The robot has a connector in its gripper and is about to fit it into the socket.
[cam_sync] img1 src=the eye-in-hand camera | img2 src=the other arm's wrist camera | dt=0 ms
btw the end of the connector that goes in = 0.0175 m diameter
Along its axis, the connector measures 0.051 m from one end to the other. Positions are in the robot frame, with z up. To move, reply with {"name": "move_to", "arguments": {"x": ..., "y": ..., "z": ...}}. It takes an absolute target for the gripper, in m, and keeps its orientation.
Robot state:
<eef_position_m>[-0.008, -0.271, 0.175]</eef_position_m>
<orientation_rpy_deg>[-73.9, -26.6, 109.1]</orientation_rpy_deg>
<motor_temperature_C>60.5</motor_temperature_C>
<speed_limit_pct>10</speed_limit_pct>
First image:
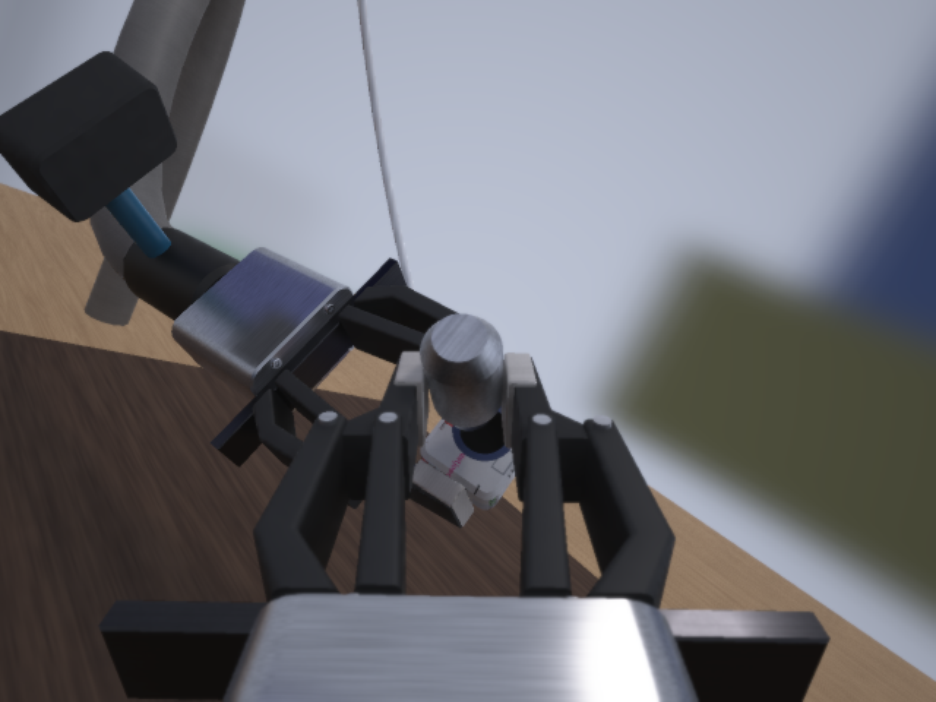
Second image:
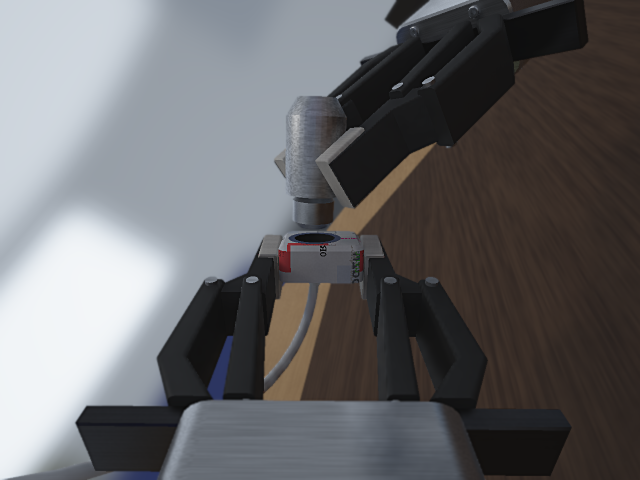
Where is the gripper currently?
[-0.008, -0.271, 0.175]

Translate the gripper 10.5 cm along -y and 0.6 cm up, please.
{"name": "move_to", "arguments": {"x": -0.008, "y": -0.376, "z": 0.181}}
